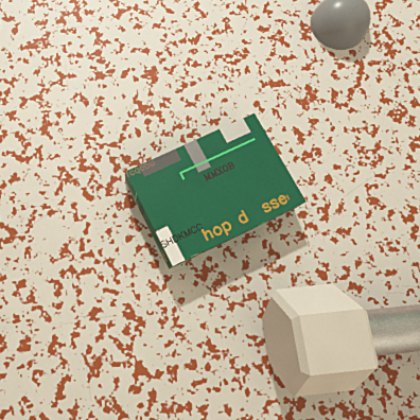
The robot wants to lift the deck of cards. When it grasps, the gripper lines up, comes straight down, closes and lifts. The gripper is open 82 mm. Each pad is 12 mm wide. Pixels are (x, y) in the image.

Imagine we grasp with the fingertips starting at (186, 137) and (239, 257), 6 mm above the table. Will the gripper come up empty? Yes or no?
No
